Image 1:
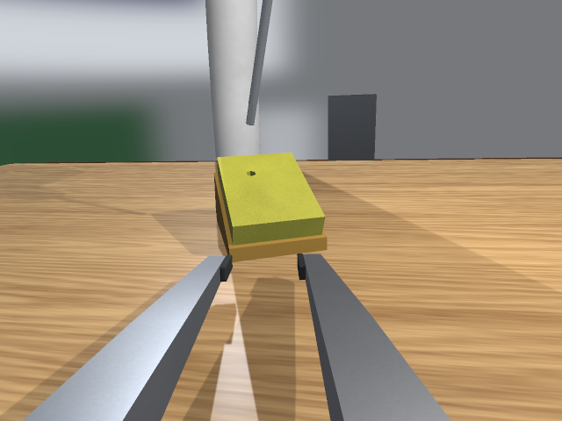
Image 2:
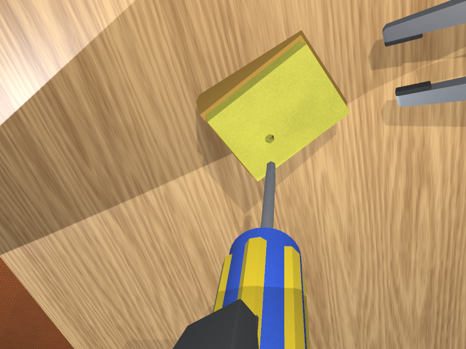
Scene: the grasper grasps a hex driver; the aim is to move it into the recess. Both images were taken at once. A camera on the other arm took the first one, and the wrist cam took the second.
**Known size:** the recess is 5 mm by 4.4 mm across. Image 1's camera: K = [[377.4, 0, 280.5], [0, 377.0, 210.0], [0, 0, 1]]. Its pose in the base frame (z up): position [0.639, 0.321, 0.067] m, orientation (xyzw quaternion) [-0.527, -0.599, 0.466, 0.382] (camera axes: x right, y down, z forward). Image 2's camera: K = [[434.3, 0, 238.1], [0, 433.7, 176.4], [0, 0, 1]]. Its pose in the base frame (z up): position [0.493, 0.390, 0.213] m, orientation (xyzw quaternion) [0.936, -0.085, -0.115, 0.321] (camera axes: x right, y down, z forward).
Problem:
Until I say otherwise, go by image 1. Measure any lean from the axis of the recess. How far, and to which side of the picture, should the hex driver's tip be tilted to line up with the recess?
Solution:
7° to the right
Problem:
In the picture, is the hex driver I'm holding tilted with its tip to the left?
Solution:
Yes
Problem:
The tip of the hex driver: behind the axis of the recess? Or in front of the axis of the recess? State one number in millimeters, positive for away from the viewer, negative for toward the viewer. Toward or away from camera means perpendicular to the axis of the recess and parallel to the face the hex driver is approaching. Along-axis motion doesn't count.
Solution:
5.9
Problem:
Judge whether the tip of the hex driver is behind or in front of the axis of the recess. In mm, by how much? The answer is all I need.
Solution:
Behind, 5.9 mm
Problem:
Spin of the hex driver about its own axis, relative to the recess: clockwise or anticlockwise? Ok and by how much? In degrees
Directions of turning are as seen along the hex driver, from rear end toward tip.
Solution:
Unclear from this view: probably between 24° clockwise and 5° anticlockwise. I'd look again from closer, or from another side.
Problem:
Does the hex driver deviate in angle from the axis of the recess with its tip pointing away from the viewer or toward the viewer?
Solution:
Toward
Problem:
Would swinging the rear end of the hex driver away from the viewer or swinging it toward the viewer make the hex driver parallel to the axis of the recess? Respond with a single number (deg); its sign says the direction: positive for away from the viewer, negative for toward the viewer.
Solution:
-13
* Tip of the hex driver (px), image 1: (249, 124)
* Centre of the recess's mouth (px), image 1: (251, 173)
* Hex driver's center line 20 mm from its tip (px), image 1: (256, 82)
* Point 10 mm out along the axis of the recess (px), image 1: (251, 156)
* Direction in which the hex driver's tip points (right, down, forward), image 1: [-0.18, 0.89, 0.41]
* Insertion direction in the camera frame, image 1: [-0.07, 0.78, 0.62]
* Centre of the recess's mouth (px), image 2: (269, 138)
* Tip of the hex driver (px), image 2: (271, 165)
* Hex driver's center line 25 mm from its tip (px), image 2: (269, 189)
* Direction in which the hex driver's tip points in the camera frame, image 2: [0.09, -0.41, 0.91]
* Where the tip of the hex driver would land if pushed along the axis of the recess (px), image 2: (259, 146)
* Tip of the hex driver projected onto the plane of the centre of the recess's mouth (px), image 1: (249, 167)
